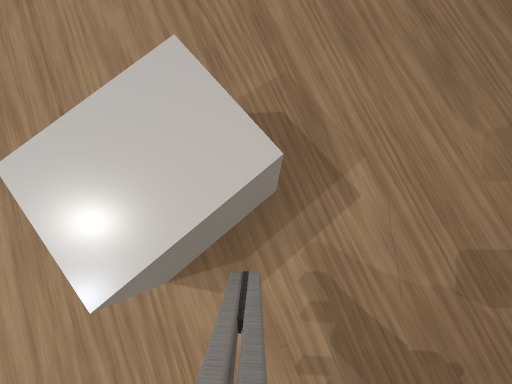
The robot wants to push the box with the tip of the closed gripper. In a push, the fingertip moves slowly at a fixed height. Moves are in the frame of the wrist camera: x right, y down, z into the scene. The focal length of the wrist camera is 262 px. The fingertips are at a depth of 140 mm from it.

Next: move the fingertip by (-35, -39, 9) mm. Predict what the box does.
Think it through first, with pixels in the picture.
The push goes from (245, 278) to (184, 204).
In the picture, it goes mostly up.
The center of mass is at (169, 181). Projected to the push's height, it's at (158, 174).
The push's line passes through the center of mass.
Pushing up, through the center of mass, slides it with almost no turn.
Answer: It slides along with almost no turn.
